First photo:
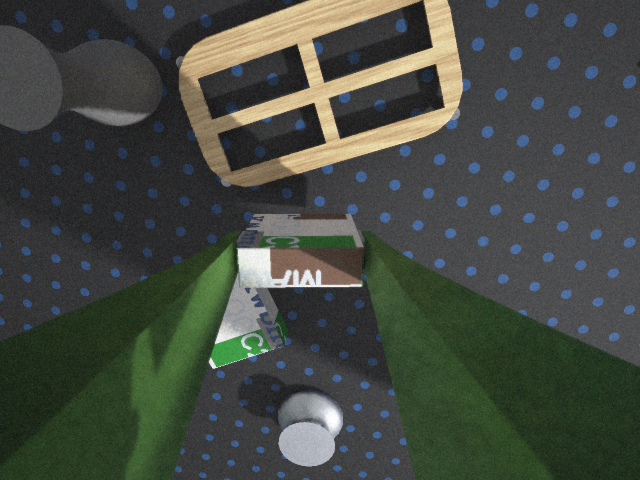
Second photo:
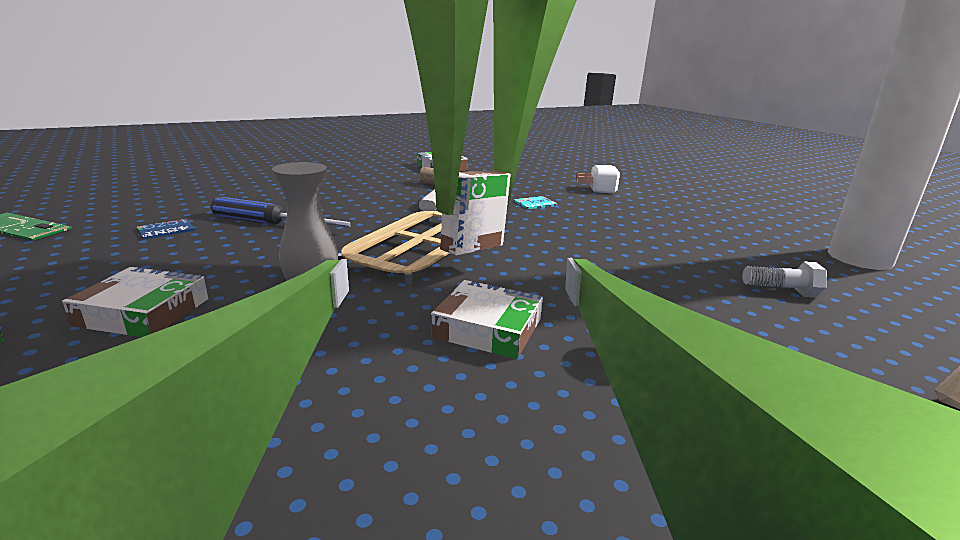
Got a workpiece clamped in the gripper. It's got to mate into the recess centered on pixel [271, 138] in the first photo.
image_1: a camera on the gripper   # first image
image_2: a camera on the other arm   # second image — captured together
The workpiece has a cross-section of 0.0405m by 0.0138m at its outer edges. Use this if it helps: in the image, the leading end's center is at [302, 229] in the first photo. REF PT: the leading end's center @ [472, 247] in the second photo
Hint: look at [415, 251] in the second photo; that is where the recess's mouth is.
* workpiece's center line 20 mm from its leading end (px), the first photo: [302, 244]
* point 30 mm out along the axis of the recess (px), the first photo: [255, 147]
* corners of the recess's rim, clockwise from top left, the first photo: [216, 133], [314, 102], [326, 143], [230, 172]
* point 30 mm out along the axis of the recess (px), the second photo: [415, 206]
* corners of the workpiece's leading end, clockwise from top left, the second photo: [440, 249], [486, 240], [501, 245], [456, 255]
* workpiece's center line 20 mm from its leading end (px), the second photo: [475, 215]
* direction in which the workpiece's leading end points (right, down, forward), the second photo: [-0.09, 0.94, 0.33]
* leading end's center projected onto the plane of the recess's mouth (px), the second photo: [471, 263]
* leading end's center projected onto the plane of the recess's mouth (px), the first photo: [305, 222]
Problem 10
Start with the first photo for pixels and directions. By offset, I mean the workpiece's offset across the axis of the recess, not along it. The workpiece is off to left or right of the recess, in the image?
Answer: Right
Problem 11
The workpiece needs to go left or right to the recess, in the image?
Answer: Left
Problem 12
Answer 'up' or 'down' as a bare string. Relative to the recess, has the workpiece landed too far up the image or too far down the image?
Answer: down
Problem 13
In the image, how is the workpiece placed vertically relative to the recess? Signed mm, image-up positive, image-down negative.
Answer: -36.6 mm
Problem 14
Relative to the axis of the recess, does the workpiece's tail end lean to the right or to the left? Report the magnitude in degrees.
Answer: 6° right
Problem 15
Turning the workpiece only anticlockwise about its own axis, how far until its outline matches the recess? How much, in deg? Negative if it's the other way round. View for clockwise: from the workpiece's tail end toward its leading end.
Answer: 17
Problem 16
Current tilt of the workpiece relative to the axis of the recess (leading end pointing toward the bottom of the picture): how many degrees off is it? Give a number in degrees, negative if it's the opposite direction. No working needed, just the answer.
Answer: 2
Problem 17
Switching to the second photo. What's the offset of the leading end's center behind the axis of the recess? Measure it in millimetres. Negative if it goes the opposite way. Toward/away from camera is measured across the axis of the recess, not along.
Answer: -17.4
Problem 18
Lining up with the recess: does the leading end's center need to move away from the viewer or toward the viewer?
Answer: away
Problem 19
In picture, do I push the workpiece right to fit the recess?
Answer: No
